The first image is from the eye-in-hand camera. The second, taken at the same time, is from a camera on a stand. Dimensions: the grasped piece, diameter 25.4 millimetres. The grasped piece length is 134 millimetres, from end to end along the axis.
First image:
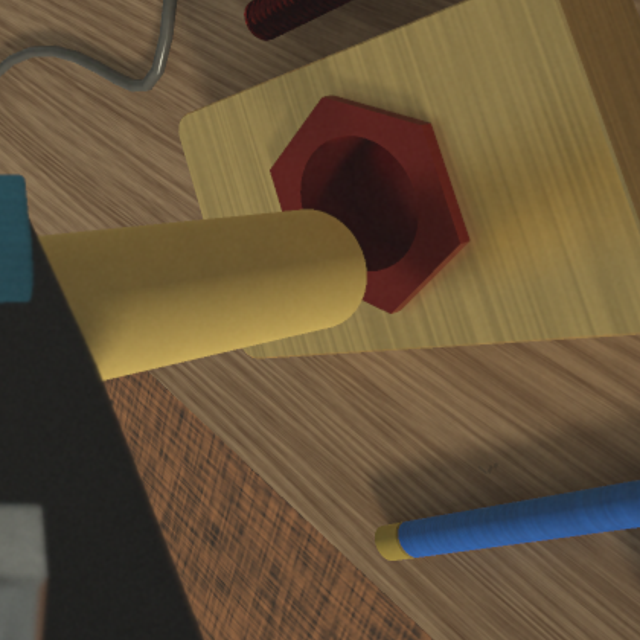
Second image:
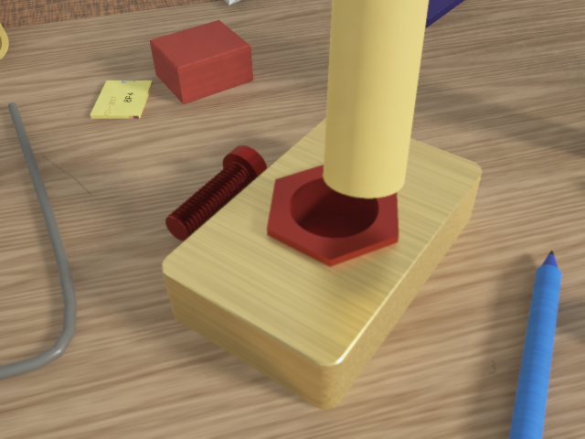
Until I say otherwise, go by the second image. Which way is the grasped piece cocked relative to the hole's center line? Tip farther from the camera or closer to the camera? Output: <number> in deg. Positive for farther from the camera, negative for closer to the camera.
-12

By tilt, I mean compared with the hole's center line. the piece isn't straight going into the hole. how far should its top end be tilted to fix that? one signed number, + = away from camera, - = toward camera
-12°

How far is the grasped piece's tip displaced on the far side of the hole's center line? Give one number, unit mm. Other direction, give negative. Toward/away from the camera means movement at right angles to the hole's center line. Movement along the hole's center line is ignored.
-6

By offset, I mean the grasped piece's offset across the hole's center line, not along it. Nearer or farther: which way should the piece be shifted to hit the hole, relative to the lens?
Farther
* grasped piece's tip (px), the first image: (310, 268)
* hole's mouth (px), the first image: (355, 203)
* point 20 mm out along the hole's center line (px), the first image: (293, 219)
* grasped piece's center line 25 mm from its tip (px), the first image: (239, 280)
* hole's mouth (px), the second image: (333, 205)
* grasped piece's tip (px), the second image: (363, 177)
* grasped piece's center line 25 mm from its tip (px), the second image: (370, 101)
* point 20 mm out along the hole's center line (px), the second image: (335, 160)
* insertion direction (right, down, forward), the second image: [0.02, 0.72, 0.70]
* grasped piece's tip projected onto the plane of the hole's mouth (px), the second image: (360, 219)
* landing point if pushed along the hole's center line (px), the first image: (367, 251)
